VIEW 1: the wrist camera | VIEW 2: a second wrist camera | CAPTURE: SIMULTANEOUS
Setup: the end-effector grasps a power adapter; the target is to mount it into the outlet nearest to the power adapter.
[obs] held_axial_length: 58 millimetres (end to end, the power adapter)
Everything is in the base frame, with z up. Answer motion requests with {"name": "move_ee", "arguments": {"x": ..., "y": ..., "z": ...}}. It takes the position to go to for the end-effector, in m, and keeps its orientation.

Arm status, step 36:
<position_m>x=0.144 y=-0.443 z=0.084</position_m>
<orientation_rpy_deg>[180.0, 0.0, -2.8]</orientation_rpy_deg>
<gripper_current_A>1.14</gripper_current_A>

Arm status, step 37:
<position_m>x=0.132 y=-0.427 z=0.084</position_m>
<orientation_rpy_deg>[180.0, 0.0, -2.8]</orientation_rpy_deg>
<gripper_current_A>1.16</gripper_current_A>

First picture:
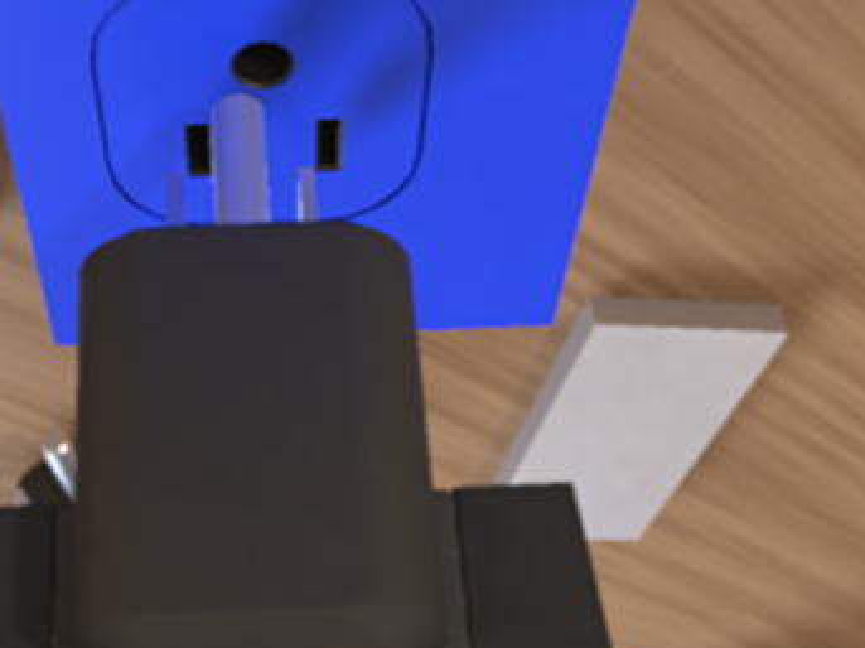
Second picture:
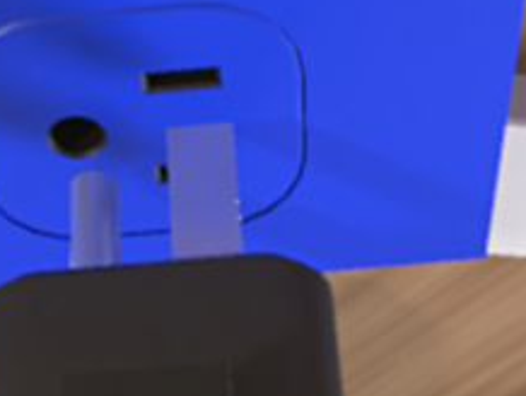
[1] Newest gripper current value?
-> 1.16 A
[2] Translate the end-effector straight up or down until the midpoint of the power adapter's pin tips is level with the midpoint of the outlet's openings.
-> {"name": "move_ee", "arguments": {"x": 0.132, "y": -0.427, "z": 0.080}}
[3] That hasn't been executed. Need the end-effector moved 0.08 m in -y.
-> {"name": "move_ee", "arguments": {"x": 0.132, "y": -0.507, "z": 0.084}}
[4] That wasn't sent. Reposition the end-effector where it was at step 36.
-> {"name": "move_ee", "arguments": {"x": 0.144, "y": -0.443, "z": 0.084}}
